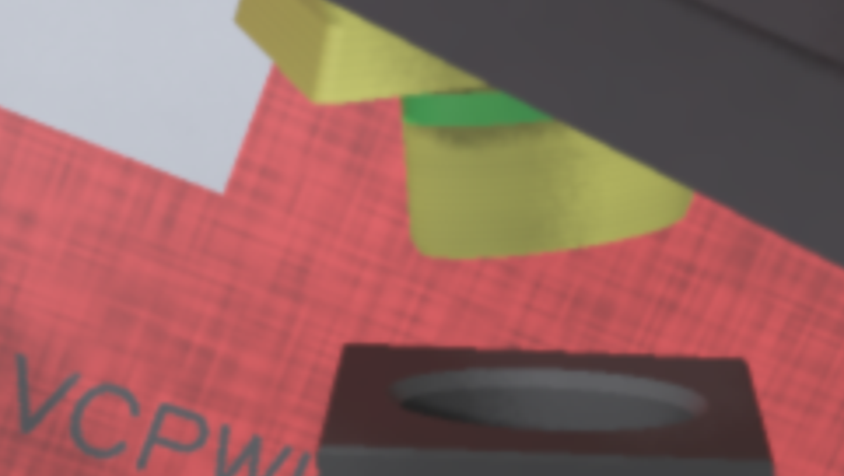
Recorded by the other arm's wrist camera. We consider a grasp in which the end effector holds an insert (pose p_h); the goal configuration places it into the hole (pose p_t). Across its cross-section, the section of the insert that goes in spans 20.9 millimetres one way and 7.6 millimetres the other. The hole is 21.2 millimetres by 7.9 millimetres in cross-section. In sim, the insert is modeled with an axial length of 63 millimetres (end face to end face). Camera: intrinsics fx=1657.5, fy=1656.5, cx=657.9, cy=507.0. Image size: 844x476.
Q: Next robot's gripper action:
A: Swing the insert's rear end 4° right, pivoting on its tip. Twist it 21° clockwise, as seen from its rear end. Shift the insert 2.9 mm to the near side. Then guide it straight in.
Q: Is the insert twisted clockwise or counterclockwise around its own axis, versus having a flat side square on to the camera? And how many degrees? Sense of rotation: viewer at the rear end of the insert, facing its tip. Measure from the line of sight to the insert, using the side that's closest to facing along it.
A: 21° counterclockwise
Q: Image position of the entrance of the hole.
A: (548, 398)
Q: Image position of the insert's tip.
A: (555, 230)
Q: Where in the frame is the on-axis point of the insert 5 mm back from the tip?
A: (554, 161)
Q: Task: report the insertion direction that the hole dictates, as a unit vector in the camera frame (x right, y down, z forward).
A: [-0.07, 0.87, 0.49]
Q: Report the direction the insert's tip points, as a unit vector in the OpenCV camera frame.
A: [-0.01, 0.86, 0.50]
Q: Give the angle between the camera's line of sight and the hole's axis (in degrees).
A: 64
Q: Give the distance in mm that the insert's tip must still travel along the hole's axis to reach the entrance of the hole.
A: 11.6 mm
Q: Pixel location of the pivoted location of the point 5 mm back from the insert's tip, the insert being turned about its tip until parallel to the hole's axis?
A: (558, 161)
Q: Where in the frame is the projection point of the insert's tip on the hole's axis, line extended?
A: (554, 245)
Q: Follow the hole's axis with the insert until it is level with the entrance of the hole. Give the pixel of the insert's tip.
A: (549, 381)
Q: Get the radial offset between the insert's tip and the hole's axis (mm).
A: 2.9
